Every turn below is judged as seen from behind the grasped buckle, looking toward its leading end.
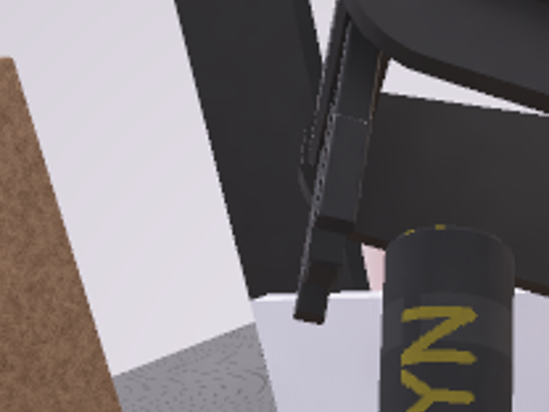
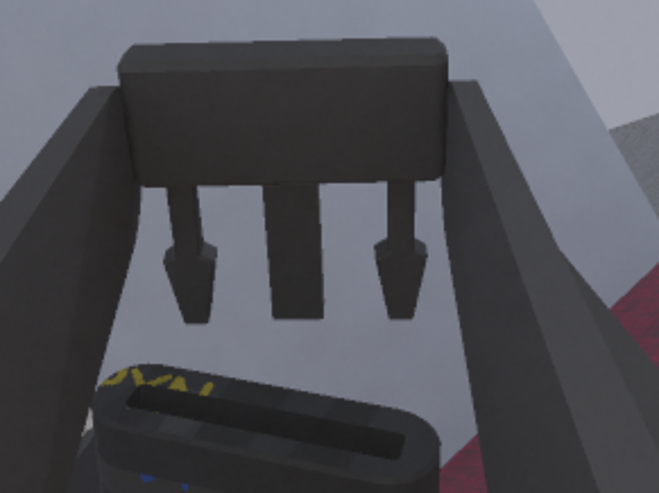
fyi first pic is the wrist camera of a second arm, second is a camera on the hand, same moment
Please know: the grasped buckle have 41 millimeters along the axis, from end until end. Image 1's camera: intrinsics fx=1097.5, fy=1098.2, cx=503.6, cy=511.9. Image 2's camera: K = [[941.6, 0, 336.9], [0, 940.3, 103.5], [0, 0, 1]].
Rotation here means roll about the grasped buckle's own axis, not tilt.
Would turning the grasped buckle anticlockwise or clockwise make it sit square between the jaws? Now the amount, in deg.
anticlockwise, 0.6 degrees
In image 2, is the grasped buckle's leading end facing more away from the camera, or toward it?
away
